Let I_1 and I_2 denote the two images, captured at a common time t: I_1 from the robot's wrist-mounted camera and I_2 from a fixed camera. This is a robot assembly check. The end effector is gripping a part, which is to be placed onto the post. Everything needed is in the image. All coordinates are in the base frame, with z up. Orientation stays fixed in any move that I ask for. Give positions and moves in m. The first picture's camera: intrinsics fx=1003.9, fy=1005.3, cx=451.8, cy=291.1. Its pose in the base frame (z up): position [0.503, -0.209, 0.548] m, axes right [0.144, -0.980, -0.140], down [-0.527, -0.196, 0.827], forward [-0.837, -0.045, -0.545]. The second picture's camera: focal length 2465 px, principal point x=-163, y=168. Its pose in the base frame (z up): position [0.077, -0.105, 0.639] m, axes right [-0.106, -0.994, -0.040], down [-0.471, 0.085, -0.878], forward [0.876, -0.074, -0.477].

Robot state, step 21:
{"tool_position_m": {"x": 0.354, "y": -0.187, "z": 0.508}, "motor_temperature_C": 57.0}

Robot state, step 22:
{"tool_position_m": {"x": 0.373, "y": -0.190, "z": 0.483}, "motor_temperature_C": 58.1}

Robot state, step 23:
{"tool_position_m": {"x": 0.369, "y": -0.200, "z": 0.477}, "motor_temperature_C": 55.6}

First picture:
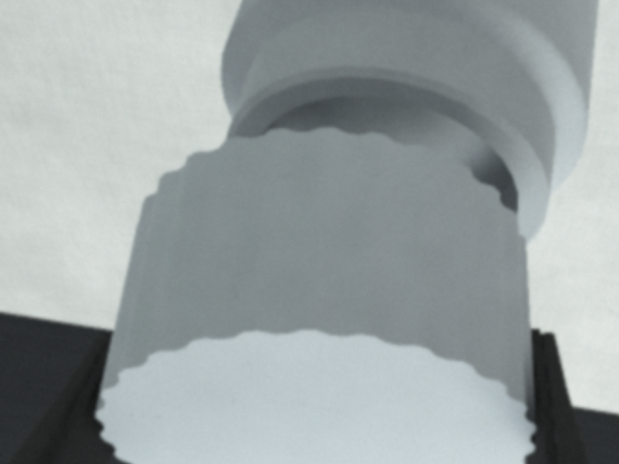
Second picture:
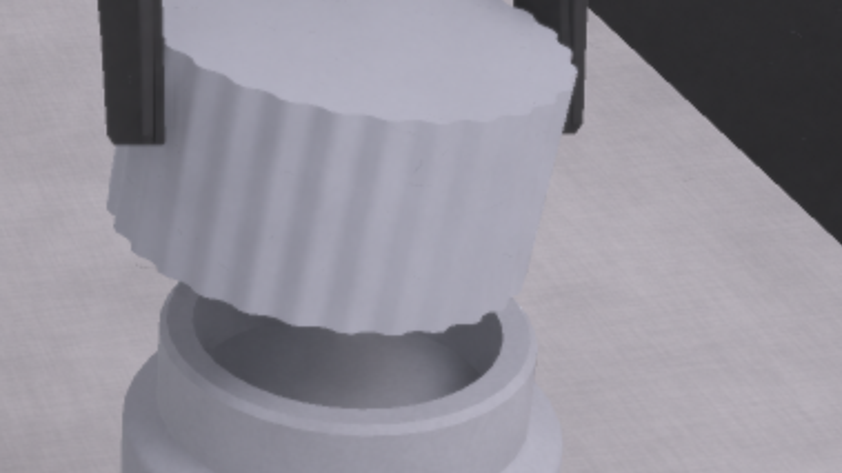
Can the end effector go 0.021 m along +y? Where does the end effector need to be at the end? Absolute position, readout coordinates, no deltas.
{"x": 0.369, "y": -0.179, "z": 0.477}
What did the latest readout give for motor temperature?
55.6 C
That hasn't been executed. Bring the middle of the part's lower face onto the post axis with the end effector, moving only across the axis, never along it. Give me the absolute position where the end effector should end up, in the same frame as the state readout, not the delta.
{"x": 0.368, "y": -0.205, "z": 0.477}
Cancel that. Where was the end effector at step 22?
{"x": 0.373, "y": -0.190, "z": 0.483}
